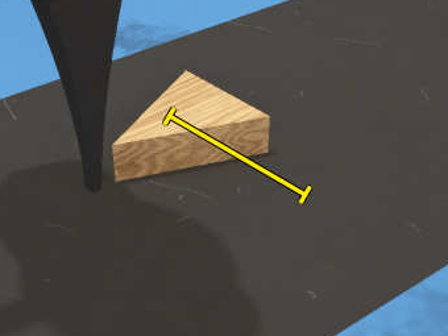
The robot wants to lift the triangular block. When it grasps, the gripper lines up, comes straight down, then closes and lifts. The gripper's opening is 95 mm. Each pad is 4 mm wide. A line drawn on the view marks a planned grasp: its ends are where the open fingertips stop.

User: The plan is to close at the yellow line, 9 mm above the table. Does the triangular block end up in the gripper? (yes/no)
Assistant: no
